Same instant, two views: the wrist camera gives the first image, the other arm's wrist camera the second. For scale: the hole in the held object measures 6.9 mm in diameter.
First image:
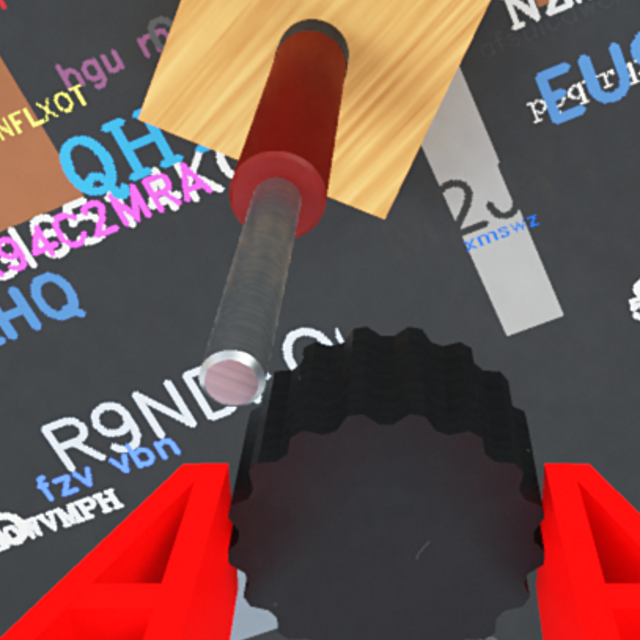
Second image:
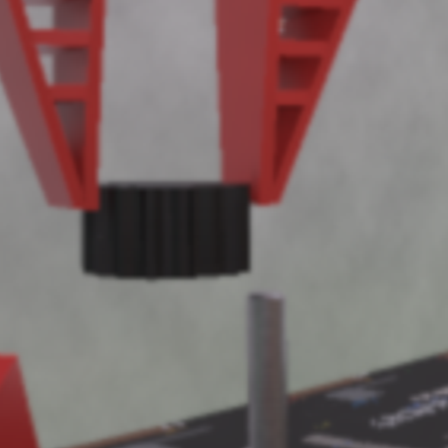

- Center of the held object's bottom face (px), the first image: [387, 448]
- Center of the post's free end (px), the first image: [231, 382]
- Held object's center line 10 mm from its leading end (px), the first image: [386, 516]
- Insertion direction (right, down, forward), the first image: [0.00, -0.43, 0.90]
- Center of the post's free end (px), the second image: [266, 292]
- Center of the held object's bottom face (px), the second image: [166, 270]
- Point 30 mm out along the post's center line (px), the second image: [265, 108]
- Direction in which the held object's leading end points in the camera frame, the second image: [0.00, 1.00, -0.02]
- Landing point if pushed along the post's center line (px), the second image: [167, 294]
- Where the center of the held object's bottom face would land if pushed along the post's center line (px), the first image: [388, 425]
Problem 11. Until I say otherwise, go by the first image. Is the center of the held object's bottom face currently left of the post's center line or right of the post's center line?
Right
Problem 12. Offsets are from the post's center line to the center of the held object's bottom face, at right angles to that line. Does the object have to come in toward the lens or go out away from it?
in
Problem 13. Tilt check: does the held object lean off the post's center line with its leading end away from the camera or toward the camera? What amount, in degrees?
Away, 0.2°
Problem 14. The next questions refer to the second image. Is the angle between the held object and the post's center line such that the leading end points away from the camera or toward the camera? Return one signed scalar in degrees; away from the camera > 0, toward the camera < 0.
0.2
